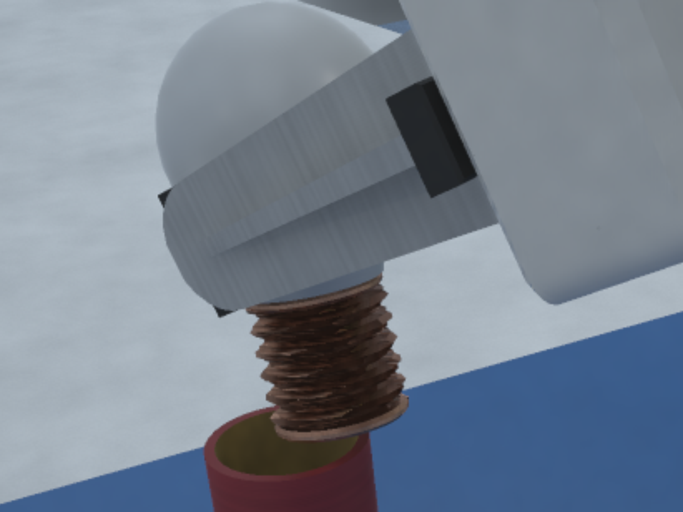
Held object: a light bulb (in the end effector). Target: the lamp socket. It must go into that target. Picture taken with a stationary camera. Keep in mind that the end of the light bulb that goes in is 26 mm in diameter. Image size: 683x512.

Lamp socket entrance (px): x=286, y=440
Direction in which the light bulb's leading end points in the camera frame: [0.18, 0.93, 0.33]
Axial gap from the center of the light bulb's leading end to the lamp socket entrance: 4.9 mm
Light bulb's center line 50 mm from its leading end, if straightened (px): x=310, y=154
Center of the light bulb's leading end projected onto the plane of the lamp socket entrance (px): x=345, y=444
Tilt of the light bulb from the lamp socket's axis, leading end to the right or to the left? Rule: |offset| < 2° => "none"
Right
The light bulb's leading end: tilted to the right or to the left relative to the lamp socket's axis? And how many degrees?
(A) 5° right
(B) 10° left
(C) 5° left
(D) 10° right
A
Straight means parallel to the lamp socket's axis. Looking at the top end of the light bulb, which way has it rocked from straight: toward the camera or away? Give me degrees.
Away from the camera, 11°
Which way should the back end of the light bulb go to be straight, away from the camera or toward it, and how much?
Toward the camera, 11 degrees.
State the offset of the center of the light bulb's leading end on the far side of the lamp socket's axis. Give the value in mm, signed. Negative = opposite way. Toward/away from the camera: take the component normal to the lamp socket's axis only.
-4.5
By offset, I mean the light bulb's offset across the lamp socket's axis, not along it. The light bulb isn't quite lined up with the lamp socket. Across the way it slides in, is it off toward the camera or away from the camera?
toward
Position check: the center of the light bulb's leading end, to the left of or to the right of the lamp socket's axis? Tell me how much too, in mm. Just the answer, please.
Right, 10.9 mm
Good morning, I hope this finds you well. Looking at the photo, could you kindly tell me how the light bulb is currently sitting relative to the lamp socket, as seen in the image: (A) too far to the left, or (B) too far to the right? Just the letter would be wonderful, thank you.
B
